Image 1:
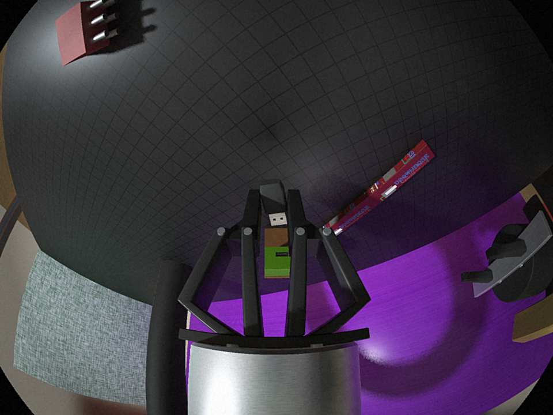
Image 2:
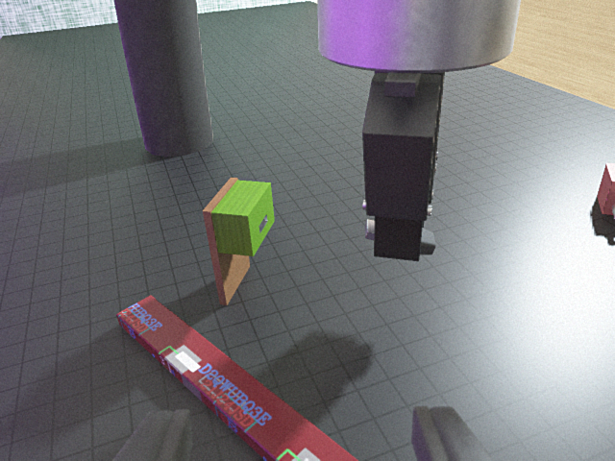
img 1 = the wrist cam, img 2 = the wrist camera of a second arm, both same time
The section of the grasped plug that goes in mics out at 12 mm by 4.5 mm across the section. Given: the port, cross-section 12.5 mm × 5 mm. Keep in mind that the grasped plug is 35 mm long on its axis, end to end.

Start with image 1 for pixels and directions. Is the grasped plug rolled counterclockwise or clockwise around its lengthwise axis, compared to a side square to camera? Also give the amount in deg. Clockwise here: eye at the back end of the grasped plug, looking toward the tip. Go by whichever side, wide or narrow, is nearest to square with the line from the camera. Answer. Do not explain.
8.0 deg clockwise
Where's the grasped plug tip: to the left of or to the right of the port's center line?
left
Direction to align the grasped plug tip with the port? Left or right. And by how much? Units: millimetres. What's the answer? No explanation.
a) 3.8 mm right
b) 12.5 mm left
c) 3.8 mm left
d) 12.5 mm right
a
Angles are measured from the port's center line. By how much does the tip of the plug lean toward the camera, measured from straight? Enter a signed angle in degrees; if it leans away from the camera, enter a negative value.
14.6°
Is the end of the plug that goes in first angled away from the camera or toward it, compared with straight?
toward
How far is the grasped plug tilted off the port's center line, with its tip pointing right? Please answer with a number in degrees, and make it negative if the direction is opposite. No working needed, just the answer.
11.8
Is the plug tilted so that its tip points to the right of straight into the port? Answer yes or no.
yes
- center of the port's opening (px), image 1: (281, 254)
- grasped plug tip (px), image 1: (279, 223)
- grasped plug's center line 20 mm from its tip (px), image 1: (274, 201)
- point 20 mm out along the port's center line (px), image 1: (282, 244)
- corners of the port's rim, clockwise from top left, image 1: (275, 252), (288, 251), (288, 256), (275, 256)
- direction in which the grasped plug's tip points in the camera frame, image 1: [0.19, 0.80, 0.57]
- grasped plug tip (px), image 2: (366, 228)
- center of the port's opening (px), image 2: (263, 223)
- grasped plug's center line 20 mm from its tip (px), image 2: (403, 237)
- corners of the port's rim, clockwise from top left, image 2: (266, 213), (267, 221), (259, 233), (259, 225)
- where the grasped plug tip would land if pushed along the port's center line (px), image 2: (265, 218)
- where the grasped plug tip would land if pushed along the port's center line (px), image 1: (277, 254)
